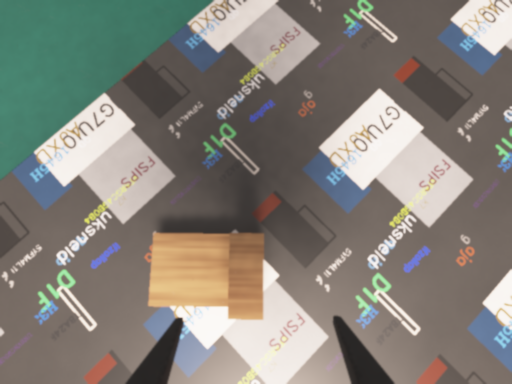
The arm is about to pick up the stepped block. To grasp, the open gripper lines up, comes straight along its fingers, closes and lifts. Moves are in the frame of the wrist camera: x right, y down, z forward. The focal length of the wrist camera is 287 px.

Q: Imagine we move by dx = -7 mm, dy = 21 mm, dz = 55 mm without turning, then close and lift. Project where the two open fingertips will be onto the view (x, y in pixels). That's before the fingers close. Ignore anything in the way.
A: (194, 315) and (300, 314)

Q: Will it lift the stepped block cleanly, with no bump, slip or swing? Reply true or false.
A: false
